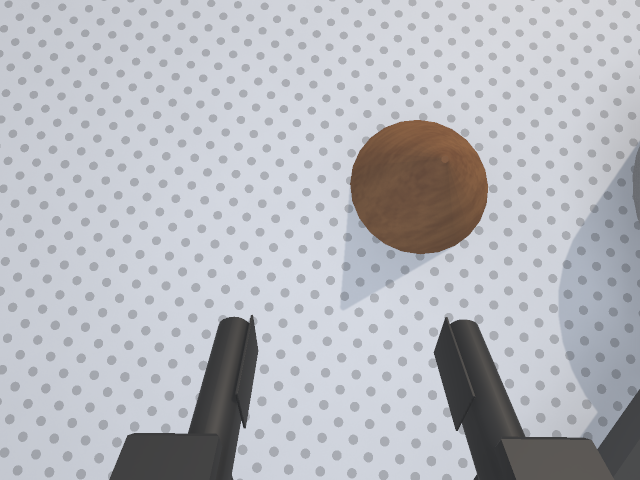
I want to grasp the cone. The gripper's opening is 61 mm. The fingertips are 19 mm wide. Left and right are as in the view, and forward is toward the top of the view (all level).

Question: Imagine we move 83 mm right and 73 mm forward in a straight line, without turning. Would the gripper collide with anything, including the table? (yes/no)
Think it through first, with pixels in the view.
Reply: Path of the gripper's tip: [347, 334] to [575, 125]
Height above the table: 76 mm to 76 mm
Nothing is in the way.
Answer: no
